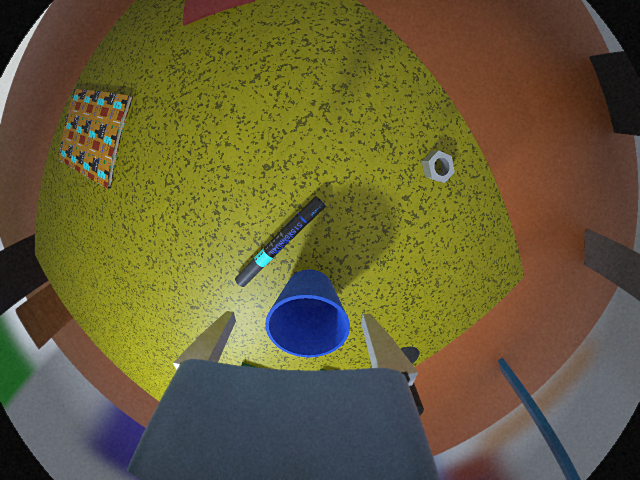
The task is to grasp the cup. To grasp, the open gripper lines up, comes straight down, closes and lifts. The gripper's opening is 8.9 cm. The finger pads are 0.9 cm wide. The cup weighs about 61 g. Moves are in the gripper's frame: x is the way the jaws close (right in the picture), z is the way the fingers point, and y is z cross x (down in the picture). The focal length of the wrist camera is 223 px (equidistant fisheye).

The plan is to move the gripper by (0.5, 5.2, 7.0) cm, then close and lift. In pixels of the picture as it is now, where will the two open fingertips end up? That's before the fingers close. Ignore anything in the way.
(267, 314) and (350, 315)

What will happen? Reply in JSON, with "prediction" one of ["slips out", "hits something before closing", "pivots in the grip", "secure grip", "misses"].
{"prediction": "secure grip"}

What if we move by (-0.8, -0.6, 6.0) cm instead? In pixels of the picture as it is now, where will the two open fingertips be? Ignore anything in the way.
(245, 270) and (342, 271)

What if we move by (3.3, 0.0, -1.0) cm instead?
(278, 328) and (411, 324)

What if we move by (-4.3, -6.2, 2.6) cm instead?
(184, 221) and (299, 219)

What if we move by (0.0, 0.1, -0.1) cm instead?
(234, 318) and (362, 320)
